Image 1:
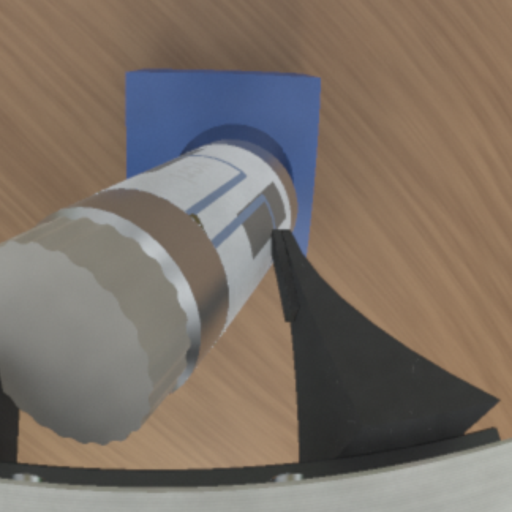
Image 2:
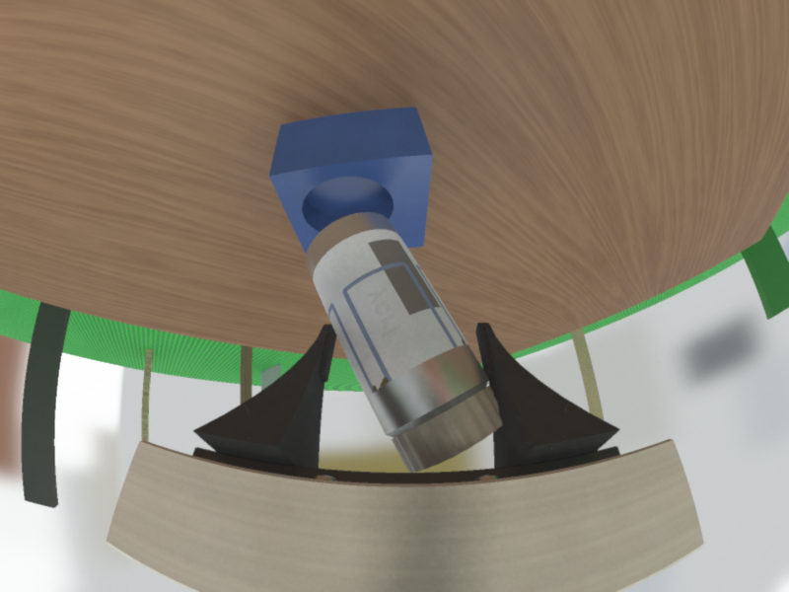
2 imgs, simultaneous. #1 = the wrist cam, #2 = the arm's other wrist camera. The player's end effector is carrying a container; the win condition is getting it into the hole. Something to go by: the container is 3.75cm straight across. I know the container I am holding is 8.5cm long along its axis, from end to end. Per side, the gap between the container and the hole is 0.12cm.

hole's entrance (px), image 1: [233, 184]
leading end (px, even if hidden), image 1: [236, 202]
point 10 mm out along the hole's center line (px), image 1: [234, 193]
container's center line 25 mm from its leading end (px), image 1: [203, 229]
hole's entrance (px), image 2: [347, 210]
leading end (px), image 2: [348, 244]
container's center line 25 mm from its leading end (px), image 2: [375, 294]
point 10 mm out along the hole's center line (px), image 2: [348, 228]
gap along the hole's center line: 18.3 mm
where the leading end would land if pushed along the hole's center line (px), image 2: [346, 209]
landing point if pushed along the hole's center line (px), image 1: [234, 185]
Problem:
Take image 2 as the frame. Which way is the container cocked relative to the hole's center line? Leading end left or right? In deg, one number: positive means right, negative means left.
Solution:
-20
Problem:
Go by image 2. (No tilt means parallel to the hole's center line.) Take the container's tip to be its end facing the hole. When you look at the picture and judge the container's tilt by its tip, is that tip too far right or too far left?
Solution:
The tip is too far left.
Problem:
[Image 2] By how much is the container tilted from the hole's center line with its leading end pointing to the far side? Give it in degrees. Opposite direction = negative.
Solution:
3
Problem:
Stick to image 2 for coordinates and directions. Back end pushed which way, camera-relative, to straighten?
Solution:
Away from the camera.
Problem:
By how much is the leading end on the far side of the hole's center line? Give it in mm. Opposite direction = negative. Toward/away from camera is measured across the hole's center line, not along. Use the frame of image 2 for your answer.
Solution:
-0.3
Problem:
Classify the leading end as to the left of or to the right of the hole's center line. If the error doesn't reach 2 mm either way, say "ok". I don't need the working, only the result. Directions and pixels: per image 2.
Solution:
ok
